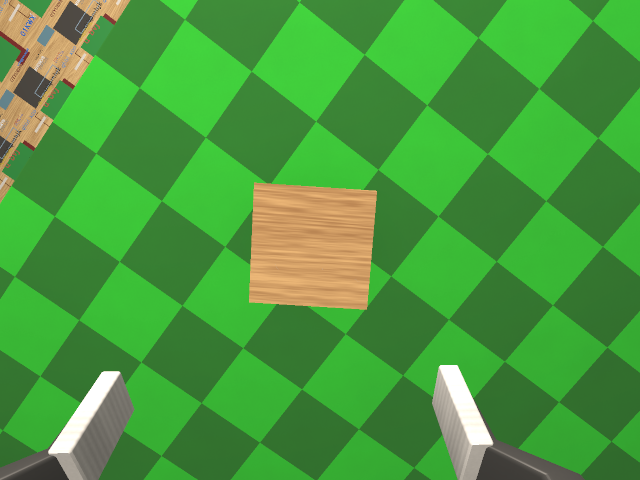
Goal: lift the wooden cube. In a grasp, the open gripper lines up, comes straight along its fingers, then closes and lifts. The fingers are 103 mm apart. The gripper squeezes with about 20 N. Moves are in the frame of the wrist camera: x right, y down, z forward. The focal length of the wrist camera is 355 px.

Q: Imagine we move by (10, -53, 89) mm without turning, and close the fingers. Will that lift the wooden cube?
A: Yes.

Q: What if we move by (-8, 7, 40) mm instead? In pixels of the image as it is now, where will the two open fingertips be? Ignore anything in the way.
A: (157, 369) and (387, 365)

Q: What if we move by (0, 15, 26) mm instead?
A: (162, 401) and (414, 396)

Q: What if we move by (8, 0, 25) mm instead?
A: (180, 364) and (433, 359)

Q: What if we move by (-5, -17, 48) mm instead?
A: (172, 311) and (390, 307)

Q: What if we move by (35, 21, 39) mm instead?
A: (254, 399) and (485, 395)

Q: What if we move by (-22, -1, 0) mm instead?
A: (63, 386) and (369, 380)

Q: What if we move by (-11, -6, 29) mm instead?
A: (140, 347) and (386, 342)
